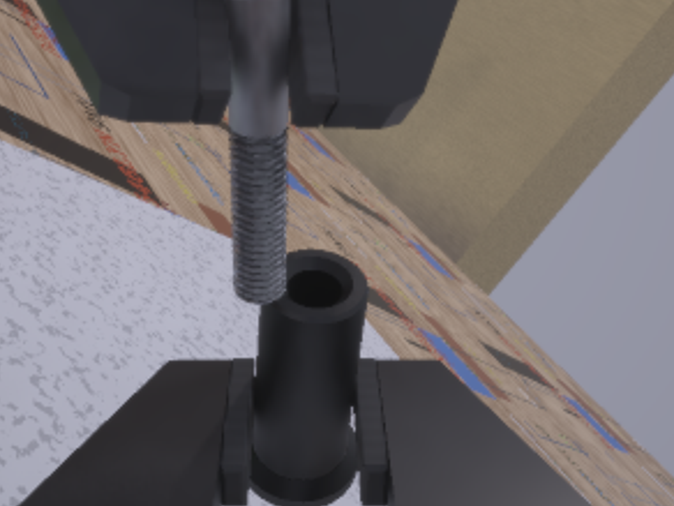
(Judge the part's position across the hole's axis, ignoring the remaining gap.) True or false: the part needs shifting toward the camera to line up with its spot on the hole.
False
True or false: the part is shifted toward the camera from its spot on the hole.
True
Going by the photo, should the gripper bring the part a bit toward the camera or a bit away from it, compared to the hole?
A bit away from the camera, 2.5 mm.
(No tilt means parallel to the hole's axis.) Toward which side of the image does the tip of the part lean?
Right
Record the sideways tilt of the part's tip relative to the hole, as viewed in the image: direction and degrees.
Right, 3°
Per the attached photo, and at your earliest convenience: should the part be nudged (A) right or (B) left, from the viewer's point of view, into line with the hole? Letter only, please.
A
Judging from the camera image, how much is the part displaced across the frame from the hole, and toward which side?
5.2 mm toward the left
